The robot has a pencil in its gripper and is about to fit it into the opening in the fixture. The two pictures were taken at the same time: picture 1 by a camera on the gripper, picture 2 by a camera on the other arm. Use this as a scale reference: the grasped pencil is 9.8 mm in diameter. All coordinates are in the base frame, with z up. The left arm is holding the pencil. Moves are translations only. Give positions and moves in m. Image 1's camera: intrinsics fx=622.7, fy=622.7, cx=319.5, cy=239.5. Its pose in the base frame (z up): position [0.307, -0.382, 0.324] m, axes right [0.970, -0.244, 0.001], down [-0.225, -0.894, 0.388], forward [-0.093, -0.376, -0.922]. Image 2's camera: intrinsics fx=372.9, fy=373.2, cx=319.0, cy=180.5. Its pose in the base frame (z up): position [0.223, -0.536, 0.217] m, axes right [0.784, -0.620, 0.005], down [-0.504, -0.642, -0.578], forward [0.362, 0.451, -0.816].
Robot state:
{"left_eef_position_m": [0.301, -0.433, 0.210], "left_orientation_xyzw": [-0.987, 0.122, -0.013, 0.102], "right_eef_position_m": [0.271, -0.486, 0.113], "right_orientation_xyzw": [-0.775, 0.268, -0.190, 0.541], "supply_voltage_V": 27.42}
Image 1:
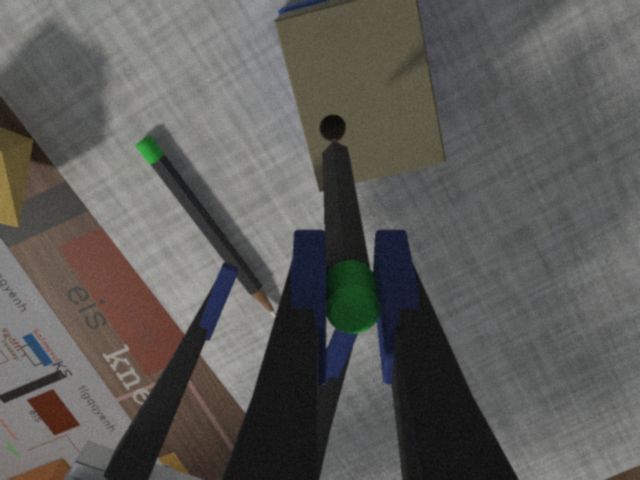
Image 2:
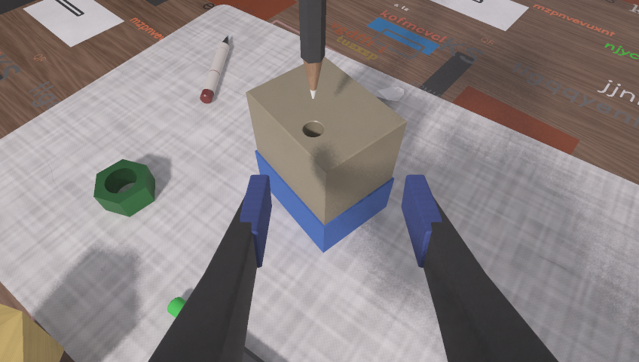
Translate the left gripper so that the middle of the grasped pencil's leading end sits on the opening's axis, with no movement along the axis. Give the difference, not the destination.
[0.000, 0.000, 0.000]

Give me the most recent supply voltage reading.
27.42 V

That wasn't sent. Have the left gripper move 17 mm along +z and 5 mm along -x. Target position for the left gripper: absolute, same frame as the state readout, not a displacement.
[0.296, -0.433, 0.227]
